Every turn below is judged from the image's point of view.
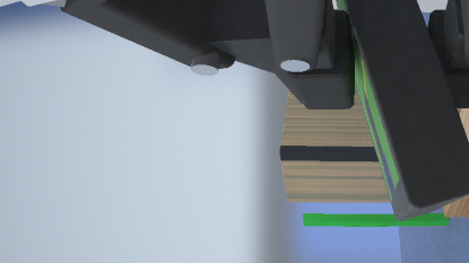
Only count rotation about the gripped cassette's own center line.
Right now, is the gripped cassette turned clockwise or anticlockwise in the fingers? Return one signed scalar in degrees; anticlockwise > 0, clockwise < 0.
15.9
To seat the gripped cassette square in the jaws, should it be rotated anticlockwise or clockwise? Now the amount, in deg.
clockwise, 15.9°
